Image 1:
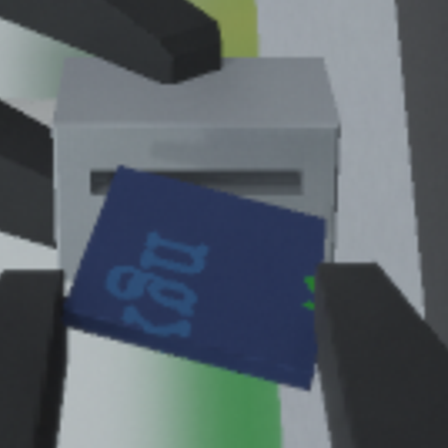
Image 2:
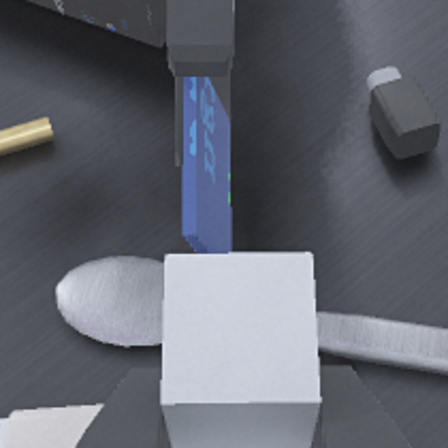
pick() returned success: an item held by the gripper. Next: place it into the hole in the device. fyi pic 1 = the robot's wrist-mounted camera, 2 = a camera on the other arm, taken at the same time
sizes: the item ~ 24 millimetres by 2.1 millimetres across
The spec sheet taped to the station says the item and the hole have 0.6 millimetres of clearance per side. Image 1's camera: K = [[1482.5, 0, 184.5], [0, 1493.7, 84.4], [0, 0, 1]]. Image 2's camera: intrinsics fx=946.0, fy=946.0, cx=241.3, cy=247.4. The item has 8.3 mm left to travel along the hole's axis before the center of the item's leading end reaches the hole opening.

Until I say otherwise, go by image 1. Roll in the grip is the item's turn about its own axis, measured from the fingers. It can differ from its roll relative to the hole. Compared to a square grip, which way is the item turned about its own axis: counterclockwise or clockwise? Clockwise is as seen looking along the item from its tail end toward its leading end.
Clockwise
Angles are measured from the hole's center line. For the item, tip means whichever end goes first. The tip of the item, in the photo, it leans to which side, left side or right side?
right
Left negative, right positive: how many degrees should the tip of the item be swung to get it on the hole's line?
-7°
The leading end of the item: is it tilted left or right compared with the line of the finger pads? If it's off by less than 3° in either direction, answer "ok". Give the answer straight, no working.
Right
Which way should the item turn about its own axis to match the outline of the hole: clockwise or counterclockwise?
Counterclockwise
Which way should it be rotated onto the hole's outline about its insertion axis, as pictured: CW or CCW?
CCW
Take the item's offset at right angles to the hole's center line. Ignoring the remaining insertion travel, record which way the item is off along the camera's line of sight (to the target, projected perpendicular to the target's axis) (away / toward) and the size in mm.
Toward, 1.8 mm
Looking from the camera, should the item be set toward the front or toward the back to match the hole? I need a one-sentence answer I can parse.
It should be set toward the back.
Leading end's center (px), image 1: (220, 199)
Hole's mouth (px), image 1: (197, 183)
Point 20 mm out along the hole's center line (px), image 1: (200, 264)
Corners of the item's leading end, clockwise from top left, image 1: (118, 163), (326, 217), (321, 234), (114, 180)
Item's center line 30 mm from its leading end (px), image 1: (188, 339)
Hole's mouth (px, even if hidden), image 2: (220, 301)
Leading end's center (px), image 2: (208, 260)
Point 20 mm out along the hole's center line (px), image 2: (220, 191)
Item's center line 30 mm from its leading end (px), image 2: (208, 98)
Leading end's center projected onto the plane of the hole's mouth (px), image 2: (208, 307)
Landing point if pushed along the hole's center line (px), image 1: (218, 167)
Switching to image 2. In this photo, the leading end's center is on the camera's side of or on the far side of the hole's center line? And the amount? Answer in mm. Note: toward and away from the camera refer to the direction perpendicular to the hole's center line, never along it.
Far side, 2.5 mm
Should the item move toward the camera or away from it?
toward
